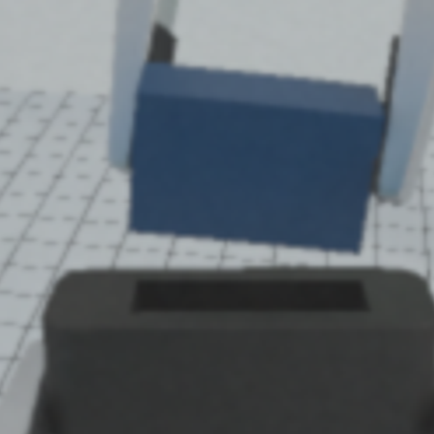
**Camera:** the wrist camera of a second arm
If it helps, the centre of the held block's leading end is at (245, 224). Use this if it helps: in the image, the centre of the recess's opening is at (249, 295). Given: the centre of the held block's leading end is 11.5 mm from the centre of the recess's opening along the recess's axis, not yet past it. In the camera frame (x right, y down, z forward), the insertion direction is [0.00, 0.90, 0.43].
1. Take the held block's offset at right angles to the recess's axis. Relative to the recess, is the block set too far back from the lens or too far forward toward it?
Too far back from the lens, 3 mm.
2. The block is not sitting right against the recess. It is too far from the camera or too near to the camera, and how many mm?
Too far from the camera, by 3 mm.
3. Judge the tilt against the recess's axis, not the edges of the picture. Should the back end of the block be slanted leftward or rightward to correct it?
It should be slanted leftward.
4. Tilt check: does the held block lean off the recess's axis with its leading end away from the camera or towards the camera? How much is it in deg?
11.2 deg away
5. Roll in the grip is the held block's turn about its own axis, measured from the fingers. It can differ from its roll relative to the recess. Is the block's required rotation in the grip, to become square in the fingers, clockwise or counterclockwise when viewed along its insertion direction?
Clockwise
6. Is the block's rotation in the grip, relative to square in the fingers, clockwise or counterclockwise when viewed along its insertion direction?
Counterclockwise
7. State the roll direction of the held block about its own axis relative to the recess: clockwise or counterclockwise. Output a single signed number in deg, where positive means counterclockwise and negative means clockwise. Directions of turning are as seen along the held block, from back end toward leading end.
-1.2
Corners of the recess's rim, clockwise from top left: (136, 280), (361, 279), (371, 311), (129, 312)
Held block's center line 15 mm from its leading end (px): (254, 142)
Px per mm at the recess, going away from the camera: 2.2
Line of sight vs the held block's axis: 61.0 deg
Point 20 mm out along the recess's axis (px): (250, 179)
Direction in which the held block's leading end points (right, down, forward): [-0.10, 0.80, 0.60]
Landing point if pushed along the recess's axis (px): (245, 288)
